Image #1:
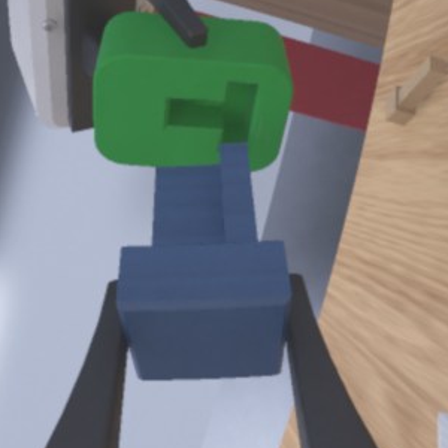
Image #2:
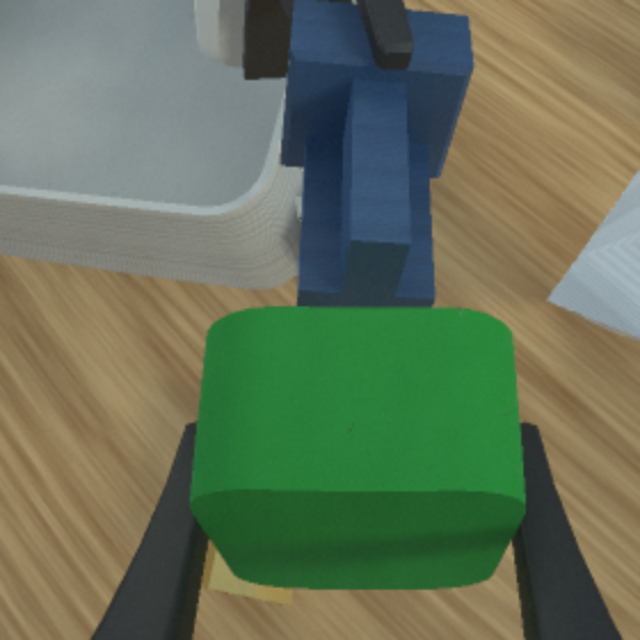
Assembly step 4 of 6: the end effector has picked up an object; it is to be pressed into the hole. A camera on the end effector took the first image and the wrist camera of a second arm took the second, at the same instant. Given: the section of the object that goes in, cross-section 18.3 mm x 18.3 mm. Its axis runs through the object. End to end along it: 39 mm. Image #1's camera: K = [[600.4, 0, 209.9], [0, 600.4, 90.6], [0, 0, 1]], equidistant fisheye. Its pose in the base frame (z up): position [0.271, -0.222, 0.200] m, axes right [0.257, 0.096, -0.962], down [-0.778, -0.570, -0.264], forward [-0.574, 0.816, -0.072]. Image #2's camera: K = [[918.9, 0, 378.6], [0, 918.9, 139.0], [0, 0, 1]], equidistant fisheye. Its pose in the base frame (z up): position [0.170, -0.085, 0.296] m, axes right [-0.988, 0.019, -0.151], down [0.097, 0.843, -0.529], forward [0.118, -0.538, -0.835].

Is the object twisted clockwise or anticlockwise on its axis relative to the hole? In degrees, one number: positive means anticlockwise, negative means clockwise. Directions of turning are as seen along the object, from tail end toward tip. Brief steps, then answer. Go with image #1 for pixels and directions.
Across its tip, its midline runs from [157, 179] to [246, 176]
Matched to the hole, that would run from [157, 175] to [246, 180]
So it's rolled about 8° anticlockwise
Answer: 8
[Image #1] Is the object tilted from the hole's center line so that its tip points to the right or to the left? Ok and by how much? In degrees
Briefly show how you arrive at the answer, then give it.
Tip at [201, 178]
30 mm back along its center line: [205, 301]
If it were straight, that would be at [204, 301]
The difference has a component of 0.8 px to the right
At about 5.9 px/mm, that's 0.8 / 5.9 = 0.1 mm
Its tail end leans asin(0.1 / 30) = 0° that way
Answer: 0°
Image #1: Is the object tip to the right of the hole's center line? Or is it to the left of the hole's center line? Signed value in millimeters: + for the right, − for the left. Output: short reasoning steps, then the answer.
Tip at [201, 178], hole at [210, 117]
Gap along the axis ≈ 17.2 mm
Pushed straight in, it lands at [200, 124]
Its miss has a component of 10.2 px to the left
Scale that way ≈ 4.45 px/mm
Offset = 10.2 / 4.45 = 2.3 mm
Answer: -2.3
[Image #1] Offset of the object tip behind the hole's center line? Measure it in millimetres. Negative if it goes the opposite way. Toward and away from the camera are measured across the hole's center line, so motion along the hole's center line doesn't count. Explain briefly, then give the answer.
Image #1: tip at [201, 178], hole at [210, 117]
Image #2: tip at [371, 280], hole at [353, 409]
Let g be the gap along the axis, d the offset away from image #1's camera, and s the offset to the right in image #1
s ≈ -2.3 mm
In image #1 it looks 12.3 mm out along the axis: 0.63 g + 0.77 d + 0.01 s = 12.3
In image #2 it looks 16.7 mm out along the axis: 0.92 g - 0.04 d - 0.39 s = 16.7
Solving: g = 17.3 mm, d = 1.9 mm
Answer: 1.9
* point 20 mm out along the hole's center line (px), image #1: [213, 181]
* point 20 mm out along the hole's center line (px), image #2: [355, 270]
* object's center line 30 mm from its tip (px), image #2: [370, 107]
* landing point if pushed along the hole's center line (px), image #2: [370, 403]
